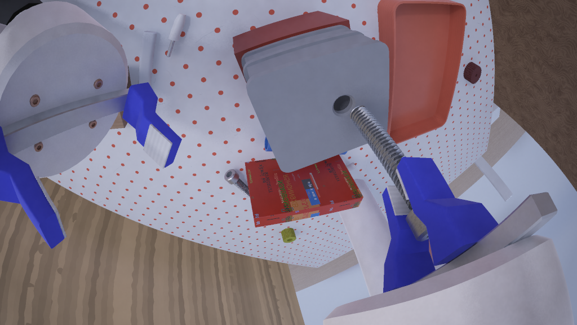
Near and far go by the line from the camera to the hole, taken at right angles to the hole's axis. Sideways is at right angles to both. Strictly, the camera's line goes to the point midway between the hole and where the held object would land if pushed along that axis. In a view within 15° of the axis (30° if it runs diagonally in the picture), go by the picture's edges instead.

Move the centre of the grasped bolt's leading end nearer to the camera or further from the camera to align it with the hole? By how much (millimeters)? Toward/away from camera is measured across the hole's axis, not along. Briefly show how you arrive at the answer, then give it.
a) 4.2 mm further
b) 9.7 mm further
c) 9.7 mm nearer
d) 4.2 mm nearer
Tip at (358, 113), hole at (344, 105)
Gap along the axis ≈ 8.4 mm
Pushed straight in, it lands at (351, 106)
Its miss has a component of 5.2 px further from the camera
Scale that way ≈ 1.25 px/mm
Offset = 5.2 / 1.25 = 4.2 mm
Final answer: d
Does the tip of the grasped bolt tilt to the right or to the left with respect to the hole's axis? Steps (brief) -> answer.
Tip at (358, 113)
30 mm back along its center line: (384, 147)
If it were straight, that would be at (385, 145)
The difference has a component of 2.1 px to the left
At about 1.99 px/mm, that's 2.1 / 1.99 = 1.1 mm
Its back end leans asin(1.1 / 30) = 2° that way, so its tip points to the right
Final answer: Right
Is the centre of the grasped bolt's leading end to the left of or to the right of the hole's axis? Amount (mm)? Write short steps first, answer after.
Tip at (358, 113), hole at (344, 105)
Gap along the axis ≈ 8.4 mm
Pushed straight in, it lands at (351, 106)
Its miss has a component of 5.6 px to the right
Scale that way ≈ 1.62 px/mm
Offset = 5.6 / 1.62 = 3.5 mm
Final answer: 3.5 mm right
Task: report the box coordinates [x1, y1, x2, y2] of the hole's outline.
[334, 96, 353, 114]
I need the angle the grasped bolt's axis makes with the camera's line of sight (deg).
45
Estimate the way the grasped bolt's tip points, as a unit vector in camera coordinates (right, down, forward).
[-0.22, -0.71, 0.67]
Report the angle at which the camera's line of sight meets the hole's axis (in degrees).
41
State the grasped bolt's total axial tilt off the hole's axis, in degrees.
2
